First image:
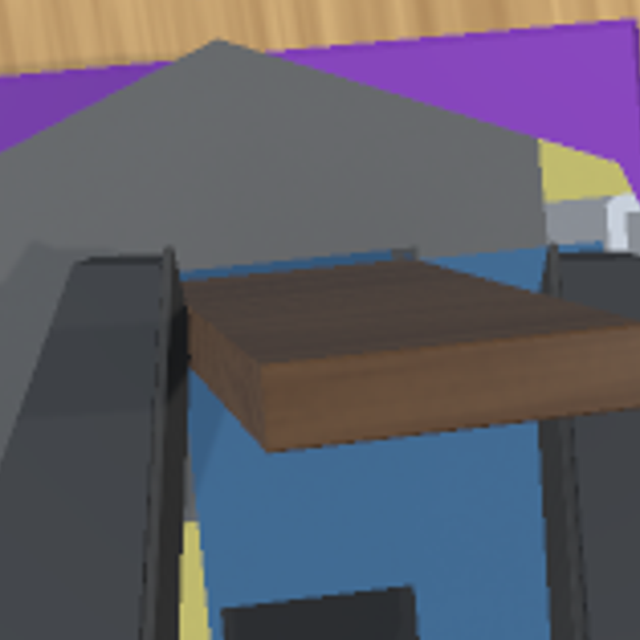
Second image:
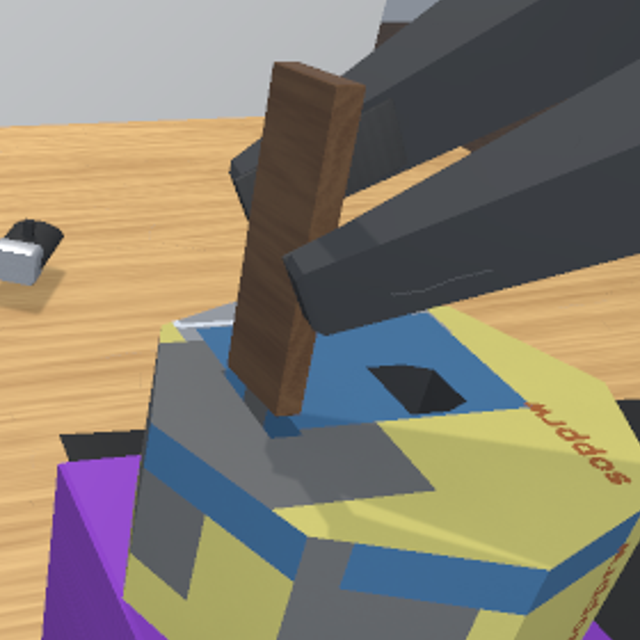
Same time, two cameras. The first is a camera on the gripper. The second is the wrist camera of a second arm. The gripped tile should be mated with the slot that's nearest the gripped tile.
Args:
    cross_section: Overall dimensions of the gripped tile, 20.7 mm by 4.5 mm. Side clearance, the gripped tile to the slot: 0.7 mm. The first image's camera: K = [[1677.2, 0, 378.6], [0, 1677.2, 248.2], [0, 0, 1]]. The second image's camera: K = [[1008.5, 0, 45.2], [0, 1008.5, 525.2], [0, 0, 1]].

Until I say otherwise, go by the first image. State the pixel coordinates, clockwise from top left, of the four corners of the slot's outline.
(148, 274), (417, 246), (423, 318), (156, 347)

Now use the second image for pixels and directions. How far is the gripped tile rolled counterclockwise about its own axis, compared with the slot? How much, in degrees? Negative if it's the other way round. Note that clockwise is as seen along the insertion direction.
-1

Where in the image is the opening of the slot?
(260, 401)

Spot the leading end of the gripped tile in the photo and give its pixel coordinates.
(261, 390)

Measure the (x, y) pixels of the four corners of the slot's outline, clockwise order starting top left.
(220, 370), (250, 367), (303, 435), (270, 438)

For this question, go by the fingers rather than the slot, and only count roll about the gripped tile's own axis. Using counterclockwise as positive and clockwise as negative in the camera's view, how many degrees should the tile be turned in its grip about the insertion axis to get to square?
-4°

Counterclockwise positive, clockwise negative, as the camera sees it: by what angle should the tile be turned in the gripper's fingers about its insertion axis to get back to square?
-4°

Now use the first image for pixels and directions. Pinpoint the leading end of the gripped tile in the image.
(290, 298)

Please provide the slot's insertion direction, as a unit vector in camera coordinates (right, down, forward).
[-0.10, -0.07, 0.99]

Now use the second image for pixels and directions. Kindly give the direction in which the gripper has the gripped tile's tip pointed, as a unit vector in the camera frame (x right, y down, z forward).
[-0.05, 0.84, 0.54]

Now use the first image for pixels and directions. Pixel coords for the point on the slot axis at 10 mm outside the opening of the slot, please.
(293, 309)

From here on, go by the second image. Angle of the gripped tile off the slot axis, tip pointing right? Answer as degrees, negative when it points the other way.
3

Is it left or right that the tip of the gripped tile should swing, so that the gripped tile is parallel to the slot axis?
Left

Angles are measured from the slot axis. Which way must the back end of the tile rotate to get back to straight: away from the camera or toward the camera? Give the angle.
Toward the camera, 6°

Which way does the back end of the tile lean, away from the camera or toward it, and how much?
Away from the camera, 6 degrees.

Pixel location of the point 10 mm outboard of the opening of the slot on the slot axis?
(272, 351)

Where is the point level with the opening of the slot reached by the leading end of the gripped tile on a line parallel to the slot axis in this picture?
(259, 401)

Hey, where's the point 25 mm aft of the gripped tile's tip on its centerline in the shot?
(286, 247)

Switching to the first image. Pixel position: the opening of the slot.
(287, 296)

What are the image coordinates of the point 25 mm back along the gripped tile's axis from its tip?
(356, 331)

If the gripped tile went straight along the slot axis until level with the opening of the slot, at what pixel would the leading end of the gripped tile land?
(288, 295)

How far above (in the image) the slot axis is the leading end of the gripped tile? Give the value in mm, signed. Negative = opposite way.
0.1
